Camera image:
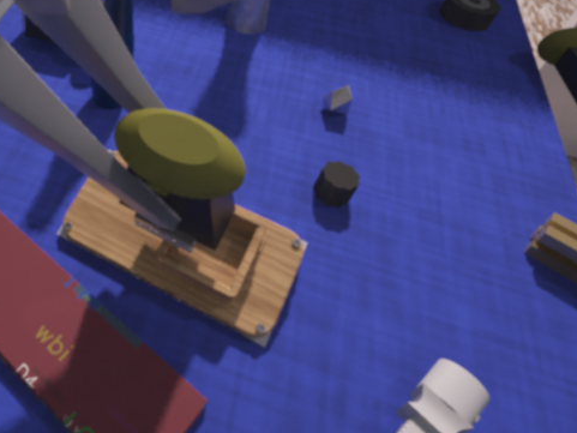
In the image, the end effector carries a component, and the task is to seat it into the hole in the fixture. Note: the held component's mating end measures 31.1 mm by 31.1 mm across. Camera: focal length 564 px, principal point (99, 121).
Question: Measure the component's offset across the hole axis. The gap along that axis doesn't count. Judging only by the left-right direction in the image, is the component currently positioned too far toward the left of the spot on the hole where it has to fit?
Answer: Yes
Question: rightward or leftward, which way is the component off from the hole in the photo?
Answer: leftward
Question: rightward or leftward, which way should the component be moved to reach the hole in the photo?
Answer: rightward
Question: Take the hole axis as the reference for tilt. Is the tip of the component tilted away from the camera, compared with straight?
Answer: No
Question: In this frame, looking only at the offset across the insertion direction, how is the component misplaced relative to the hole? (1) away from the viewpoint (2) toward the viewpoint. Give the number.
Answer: 1
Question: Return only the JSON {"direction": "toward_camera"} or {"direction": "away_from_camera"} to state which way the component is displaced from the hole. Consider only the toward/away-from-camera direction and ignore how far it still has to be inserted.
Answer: {"direction": "away_from_camera"}
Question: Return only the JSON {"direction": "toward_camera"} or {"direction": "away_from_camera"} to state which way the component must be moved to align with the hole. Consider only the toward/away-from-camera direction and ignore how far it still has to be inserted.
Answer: {"direction": "toward_camera"}
